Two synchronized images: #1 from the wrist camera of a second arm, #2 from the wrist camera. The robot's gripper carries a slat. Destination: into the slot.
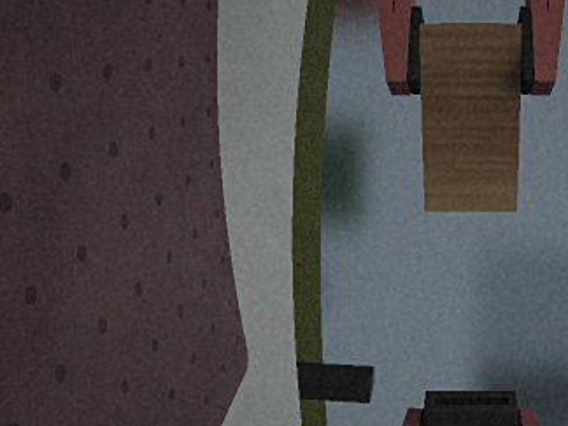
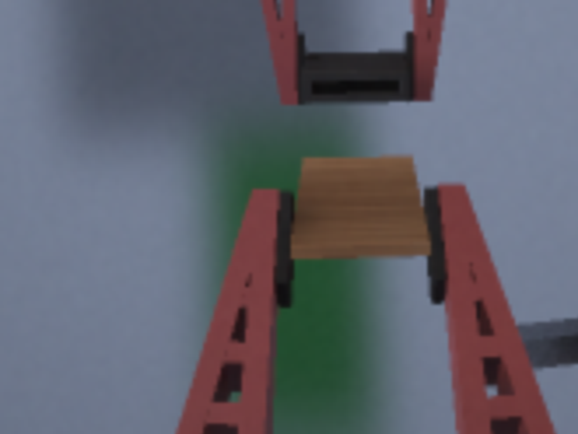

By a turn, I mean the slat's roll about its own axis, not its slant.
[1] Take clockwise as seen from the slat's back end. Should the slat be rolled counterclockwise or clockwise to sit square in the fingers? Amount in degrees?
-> 0.0°
